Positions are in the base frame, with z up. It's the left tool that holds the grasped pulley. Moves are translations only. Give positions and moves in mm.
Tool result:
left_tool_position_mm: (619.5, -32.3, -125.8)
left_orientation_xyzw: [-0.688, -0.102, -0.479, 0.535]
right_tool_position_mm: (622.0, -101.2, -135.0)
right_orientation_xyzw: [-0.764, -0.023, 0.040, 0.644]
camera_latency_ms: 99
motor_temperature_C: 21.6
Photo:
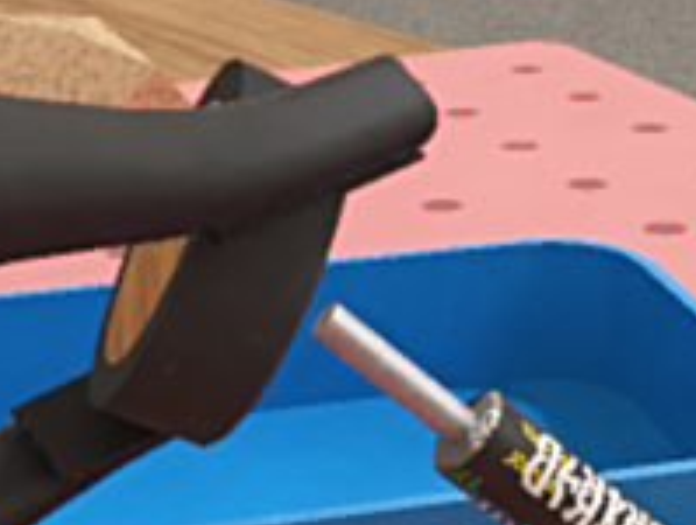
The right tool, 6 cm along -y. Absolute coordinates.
(622.0, -161.2, -135.0)
